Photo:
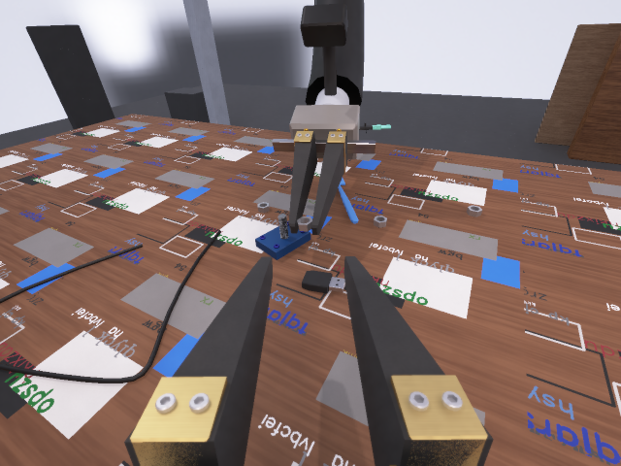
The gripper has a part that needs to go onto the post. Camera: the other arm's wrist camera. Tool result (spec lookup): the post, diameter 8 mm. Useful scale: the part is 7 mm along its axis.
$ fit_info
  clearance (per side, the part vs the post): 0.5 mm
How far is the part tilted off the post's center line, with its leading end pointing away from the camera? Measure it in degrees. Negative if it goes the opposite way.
0

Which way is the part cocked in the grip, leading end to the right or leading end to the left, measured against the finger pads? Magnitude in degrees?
Unclear from this view: probably between 16° left and 14° right. A closer look or another angle would help.

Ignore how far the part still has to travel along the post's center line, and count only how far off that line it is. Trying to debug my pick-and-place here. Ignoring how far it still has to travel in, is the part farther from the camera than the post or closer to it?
Closer

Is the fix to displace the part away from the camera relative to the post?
Yes
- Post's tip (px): (282, 215)
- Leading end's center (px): (305, 227)
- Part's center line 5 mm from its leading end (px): (304, 222)
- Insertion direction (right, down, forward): [0.04, 0.82, 0.57]
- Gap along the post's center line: 0.7 mm
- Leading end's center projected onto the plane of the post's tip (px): (305, 227)
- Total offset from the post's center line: 30.9 mm
